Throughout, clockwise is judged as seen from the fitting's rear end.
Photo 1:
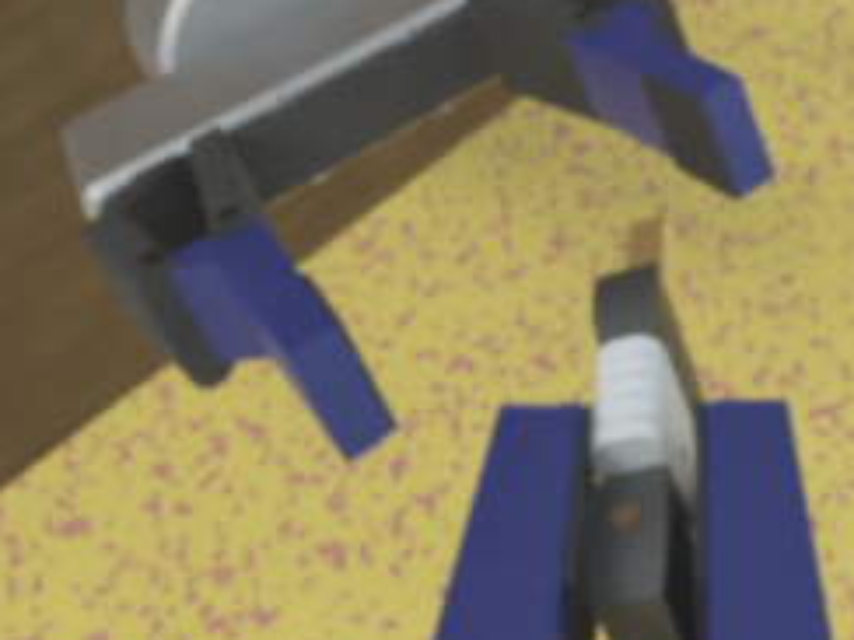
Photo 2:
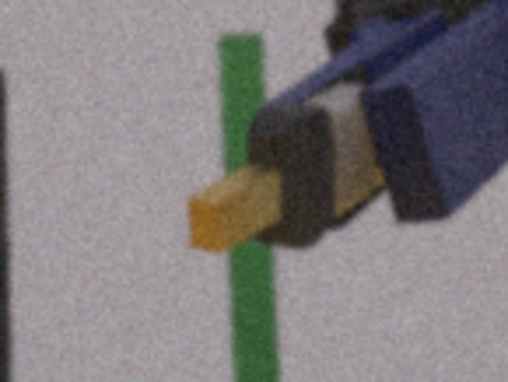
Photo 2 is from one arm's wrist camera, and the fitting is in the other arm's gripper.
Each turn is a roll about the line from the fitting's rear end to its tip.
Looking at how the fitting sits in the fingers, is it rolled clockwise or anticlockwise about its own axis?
anticlockwise

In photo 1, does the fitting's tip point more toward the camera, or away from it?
away

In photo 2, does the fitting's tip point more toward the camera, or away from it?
toward

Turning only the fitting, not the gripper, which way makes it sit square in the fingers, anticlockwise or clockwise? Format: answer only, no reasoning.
clockwise
